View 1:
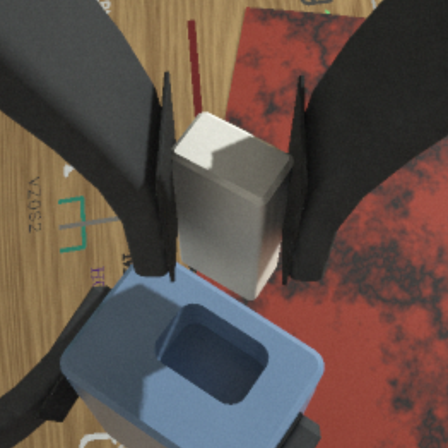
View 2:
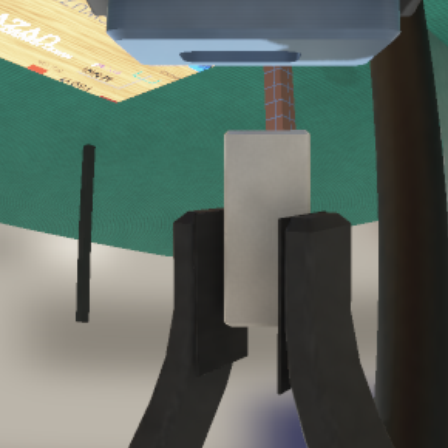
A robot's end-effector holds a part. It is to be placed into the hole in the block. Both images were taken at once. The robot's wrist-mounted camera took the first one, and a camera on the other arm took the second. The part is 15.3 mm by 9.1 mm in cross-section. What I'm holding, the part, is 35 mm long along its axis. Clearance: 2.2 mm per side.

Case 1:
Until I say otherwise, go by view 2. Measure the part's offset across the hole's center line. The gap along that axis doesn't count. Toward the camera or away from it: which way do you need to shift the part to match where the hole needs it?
Toward
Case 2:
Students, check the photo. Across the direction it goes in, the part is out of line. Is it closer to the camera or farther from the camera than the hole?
Farther
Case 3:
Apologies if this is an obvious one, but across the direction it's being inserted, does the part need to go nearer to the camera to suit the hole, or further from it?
nearer
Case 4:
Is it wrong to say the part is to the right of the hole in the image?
No
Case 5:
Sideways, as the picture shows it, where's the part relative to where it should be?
Too far right
